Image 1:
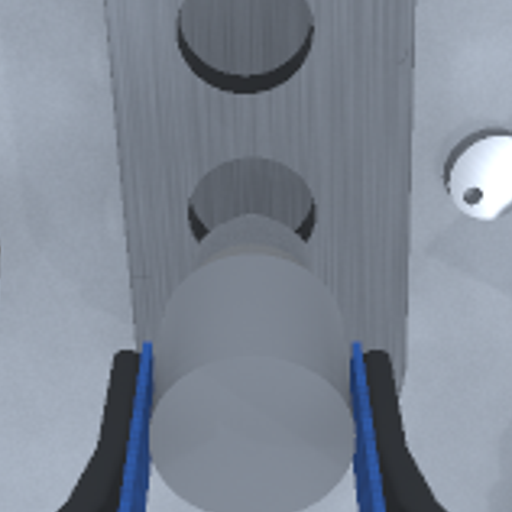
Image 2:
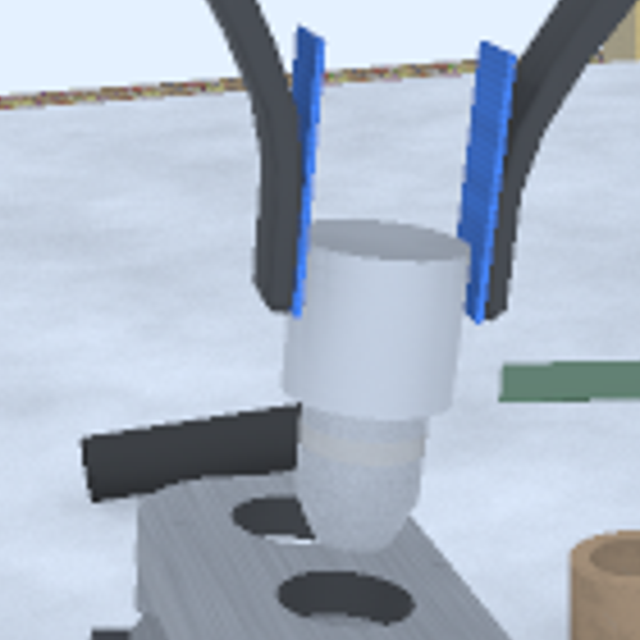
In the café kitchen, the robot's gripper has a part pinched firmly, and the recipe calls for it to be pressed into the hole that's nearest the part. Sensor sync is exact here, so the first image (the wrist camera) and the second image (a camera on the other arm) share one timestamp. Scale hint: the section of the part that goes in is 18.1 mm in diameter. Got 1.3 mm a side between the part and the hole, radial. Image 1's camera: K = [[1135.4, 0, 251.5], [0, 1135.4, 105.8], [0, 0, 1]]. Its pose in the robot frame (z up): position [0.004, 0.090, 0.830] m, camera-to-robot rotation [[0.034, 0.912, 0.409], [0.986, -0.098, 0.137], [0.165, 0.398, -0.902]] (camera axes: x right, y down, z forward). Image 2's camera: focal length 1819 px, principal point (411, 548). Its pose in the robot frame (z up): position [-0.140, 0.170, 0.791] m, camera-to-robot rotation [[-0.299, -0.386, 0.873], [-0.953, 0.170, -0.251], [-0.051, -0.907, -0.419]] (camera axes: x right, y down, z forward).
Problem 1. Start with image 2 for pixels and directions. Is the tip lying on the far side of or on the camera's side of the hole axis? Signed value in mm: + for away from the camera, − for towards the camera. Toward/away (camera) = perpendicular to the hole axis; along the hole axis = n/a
0.0
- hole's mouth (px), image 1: (252, 214)
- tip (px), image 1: (252, 246)
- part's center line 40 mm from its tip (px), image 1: (252, 418)
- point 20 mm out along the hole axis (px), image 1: (252, 282)
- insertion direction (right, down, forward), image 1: [0.00, -0.41, 0.91]
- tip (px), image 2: (352, 537)
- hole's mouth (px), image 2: (345, 598)
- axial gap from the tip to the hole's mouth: 9.8 mm
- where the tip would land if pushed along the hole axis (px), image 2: (345, 598)
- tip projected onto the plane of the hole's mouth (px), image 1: (252, 214)
